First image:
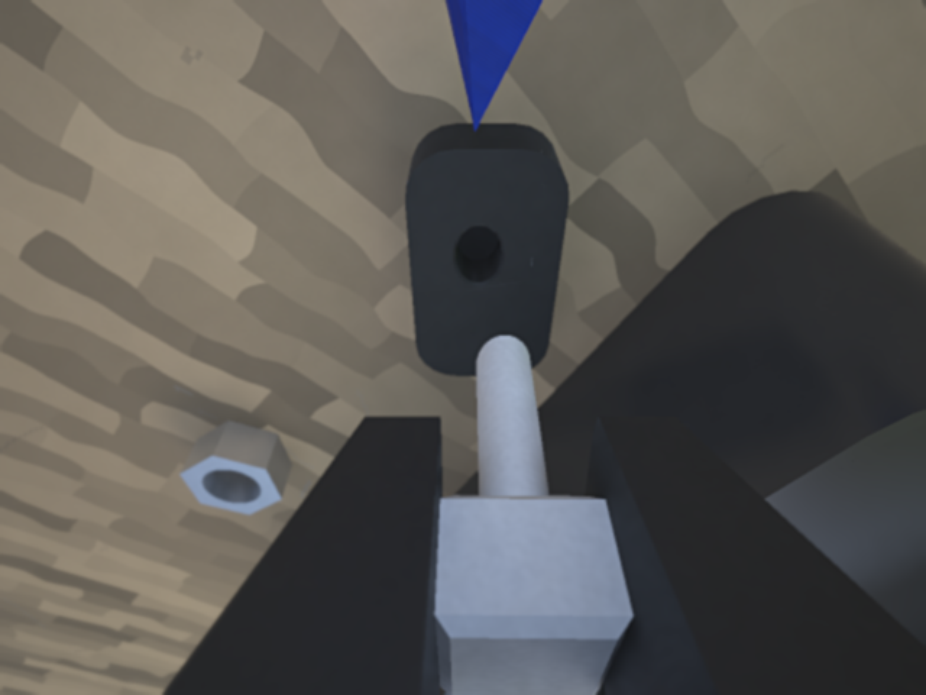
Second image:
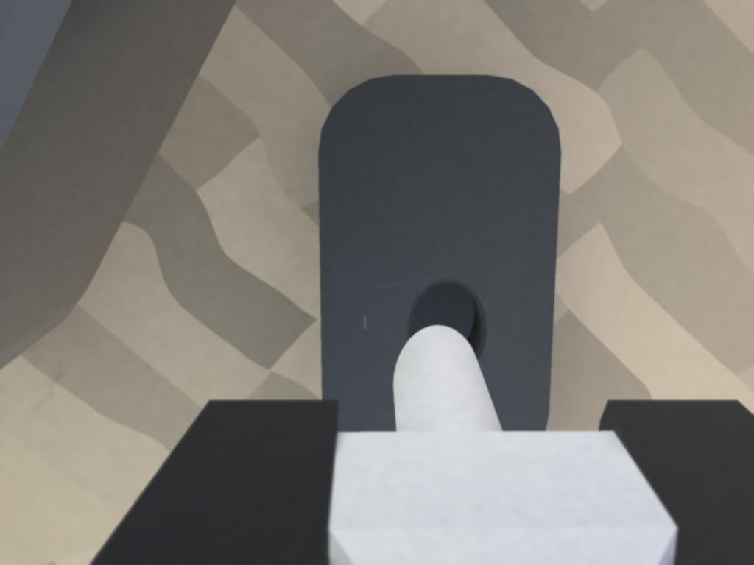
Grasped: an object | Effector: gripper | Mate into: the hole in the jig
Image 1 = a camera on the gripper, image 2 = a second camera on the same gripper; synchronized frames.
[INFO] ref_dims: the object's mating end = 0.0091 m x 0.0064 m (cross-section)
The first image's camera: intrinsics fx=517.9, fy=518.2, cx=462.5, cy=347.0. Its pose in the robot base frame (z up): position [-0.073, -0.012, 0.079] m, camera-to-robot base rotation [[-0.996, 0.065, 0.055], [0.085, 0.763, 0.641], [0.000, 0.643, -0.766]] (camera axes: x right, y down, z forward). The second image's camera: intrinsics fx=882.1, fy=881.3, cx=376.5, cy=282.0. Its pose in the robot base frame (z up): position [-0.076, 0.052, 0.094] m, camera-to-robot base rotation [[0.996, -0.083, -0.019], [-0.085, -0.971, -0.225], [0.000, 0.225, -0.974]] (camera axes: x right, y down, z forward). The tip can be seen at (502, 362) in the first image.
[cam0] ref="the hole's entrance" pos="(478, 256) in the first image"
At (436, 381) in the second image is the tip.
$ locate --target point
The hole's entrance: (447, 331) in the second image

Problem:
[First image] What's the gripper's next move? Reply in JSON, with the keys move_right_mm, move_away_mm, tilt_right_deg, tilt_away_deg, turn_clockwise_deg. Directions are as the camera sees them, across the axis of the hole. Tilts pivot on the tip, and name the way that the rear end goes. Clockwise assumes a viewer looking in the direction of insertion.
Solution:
{"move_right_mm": -2.3, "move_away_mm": -2.4, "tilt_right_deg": 0, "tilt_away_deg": 1, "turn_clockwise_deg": 0}
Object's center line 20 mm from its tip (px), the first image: (514, 506)
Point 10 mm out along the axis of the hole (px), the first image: (480, 294)
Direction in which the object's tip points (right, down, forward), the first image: [0.01, -0.63, 0.78]
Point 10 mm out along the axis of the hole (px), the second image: (455, 363)
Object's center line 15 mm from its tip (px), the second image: (455, 473)
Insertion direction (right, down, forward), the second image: [0.00, -0.23, 0.97]
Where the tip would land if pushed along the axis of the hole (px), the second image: (421, 308)
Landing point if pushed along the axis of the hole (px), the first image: (494, 269)
